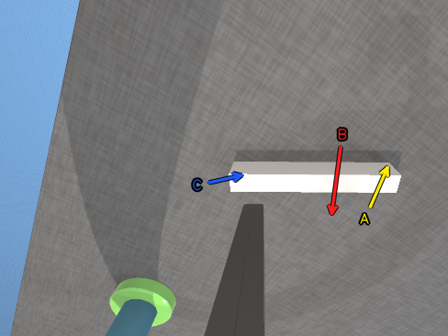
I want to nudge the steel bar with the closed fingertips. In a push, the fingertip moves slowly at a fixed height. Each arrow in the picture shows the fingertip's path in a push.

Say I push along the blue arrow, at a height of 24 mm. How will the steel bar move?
It slides along with almost no turn.
